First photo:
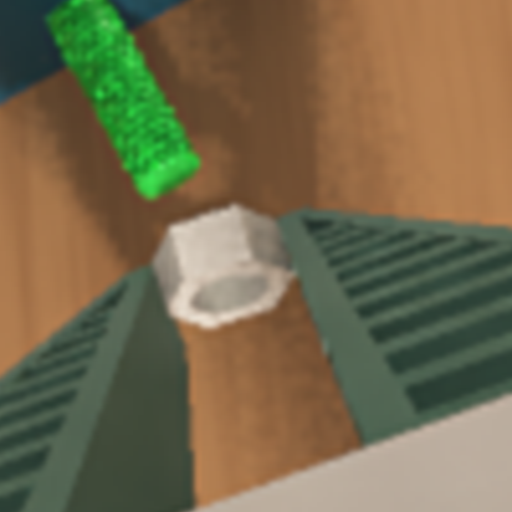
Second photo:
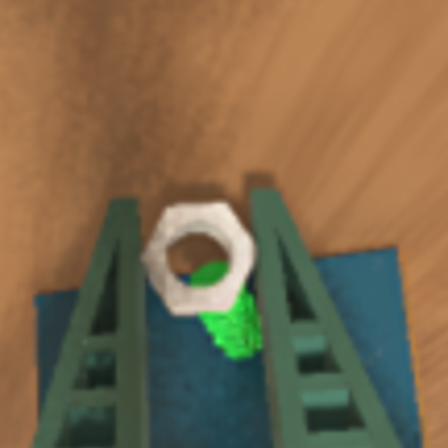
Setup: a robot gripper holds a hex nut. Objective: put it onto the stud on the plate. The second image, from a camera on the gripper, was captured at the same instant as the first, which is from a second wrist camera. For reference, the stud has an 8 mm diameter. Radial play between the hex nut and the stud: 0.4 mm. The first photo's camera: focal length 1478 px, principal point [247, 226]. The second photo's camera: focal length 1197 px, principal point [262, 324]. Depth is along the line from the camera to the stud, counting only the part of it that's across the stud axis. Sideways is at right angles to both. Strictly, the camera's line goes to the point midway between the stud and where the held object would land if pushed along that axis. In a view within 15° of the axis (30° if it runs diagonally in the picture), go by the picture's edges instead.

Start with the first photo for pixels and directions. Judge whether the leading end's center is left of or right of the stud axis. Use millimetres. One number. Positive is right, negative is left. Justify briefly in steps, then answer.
Leading end at [215, 240], stud at [170, 177]
Gap along the axis ≈ 9.0 mm
Pushed straight on, it lands at [178, 174]
Its miss has a component of 8.2 px right
Scale that way ≈ 8.91 px/mm
Offset = 8.2 / 8.91 = 0.9 mm
Answer: 0.9
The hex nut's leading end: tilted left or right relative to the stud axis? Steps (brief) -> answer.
Leading end at [215, 240]
10 mm back along its center line: [237, 319]
If it were straight, that would be at [258, 316]
The difference has a component of 20.0 px left
At about 9.29 px/mm, that's 20.0 / 9.29 = 2.2 mm
Its back end leans asin(2.2 / 10) = 13° that way, so its leading end points right
Answer: Right
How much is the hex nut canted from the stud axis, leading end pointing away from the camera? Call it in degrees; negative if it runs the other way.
10
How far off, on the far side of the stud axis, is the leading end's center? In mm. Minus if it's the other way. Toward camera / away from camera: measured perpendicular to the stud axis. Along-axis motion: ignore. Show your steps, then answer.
The first photo: leading end at [215, 240], stud at [170, 177]
The second photo: leading end at [197, 264], stud at [215, 287]
Let g be the gap along the axis, d the offset away from the first photo's camera, and s the offset to the right in the first photo
s ≈ 0.9 mm
In the first photo it looks 8.5 mm out along the axis: 0.93 g + 0.37 d = 8.5
In the second photo it looks 3.8 mm out along the axis: 0.36 g + 0.87 d + 0.34 s = 3.8
Solving: g = 9.0 mm, d = 0.3 mm
Answer: 0.3
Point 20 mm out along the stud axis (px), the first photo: [255, 328]
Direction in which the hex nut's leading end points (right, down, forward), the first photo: [-0.24, -0.84, 0.48]
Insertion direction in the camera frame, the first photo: [-0.47, -0.82, 0.32]
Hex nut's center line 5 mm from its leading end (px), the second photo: [199, 257]
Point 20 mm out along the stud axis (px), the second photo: [188, 235]
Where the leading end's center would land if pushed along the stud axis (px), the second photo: [209, 286]
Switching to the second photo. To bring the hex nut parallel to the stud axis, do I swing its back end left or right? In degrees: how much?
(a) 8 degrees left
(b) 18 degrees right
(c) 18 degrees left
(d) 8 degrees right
a
